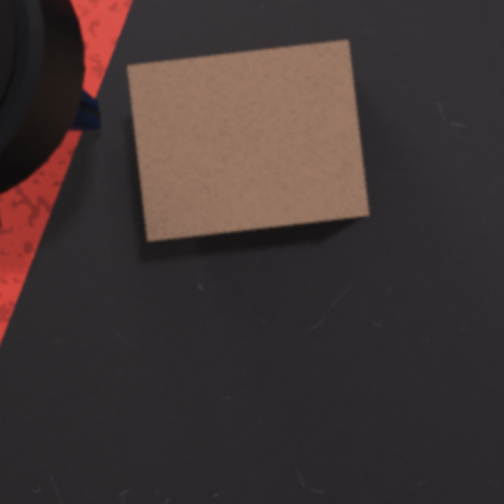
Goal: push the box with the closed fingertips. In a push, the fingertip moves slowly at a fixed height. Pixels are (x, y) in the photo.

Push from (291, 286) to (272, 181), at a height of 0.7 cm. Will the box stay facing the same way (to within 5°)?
Yes
